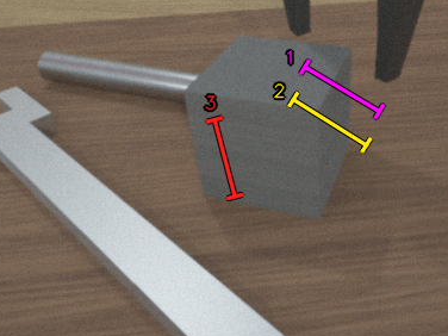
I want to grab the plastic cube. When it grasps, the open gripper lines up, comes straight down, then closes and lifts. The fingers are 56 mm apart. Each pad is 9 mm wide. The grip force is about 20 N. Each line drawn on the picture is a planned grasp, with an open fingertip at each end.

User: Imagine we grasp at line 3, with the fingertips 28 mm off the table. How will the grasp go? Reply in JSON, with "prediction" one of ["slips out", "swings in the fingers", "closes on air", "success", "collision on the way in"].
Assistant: {"prediction": "collision on the way in"}
